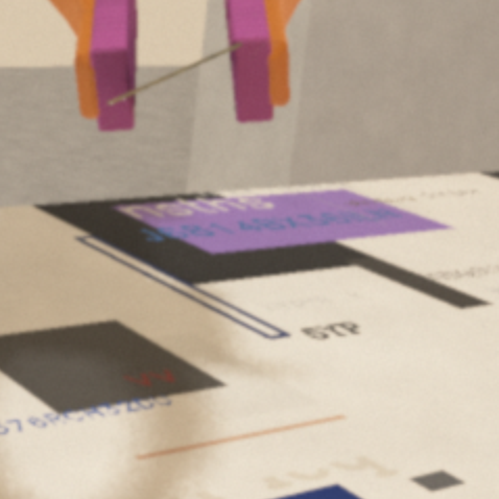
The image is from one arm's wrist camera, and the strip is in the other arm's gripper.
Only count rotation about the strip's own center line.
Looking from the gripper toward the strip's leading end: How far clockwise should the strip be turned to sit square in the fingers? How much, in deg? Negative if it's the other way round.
-20
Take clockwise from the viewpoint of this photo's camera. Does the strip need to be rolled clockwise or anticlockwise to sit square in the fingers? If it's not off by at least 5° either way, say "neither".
Clockwise
